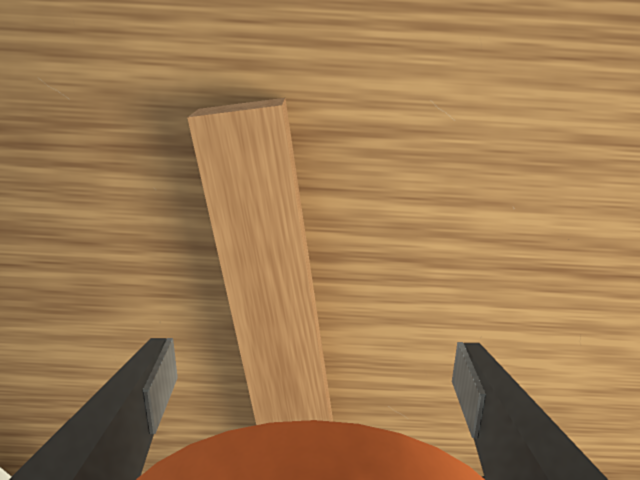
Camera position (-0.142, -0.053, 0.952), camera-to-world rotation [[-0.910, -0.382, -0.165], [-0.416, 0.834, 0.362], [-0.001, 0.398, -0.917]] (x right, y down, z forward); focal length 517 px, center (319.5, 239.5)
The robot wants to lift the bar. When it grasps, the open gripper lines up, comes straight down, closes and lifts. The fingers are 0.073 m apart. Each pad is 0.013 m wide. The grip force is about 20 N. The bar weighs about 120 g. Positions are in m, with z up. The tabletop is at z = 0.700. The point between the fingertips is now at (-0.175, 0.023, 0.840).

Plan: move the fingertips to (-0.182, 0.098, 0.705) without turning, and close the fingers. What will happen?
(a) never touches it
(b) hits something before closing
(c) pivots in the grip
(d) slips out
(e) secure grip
e

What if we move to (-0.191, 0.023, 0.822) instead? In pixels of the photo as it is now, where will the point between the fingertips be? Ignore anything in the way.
(365, 341)
